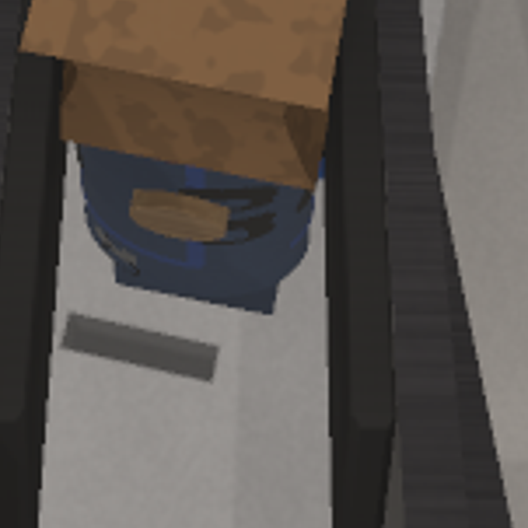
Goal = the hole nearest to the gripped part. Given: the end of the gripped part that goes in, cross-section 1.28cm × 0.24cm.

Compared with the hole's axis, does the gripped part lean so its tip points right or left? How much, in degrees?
right, 1 degree
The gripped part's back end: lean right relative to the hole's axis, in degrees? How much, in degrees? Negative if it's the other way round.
-1
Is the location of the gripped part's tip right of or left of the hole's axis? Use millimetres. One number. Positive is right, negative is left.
4.8
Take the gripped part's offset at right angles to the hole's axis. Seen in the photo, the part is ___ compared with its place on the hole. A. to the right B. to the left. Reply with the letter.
A
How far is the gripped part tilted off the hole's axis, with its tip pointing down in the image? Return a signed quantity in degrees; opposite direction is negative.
1
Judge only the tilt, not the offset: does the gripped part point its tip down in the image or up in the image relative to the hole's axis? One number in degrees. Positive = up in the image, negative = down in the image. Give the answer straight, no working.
-1
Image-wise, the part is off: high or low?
High
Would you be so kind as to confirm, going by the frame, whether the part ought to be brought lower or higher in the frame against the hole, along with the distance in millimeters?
Lower, 0.7 mm
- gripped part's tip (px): (197, 285)
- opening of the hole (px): (140, 346)
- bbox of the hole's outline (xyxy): [61, 311, 219, 381]
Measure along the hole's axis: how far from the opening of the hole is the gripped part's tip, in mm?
Unclear when looking along the axis: about 9 to 32 mm. A side view would help.
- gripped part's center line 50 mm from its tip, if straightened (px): (203, 94)
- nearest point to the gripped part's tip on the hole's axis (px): (137, 294)
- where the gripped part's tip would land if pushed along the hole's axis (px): (195, 337)
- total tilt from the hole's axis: 1 degree
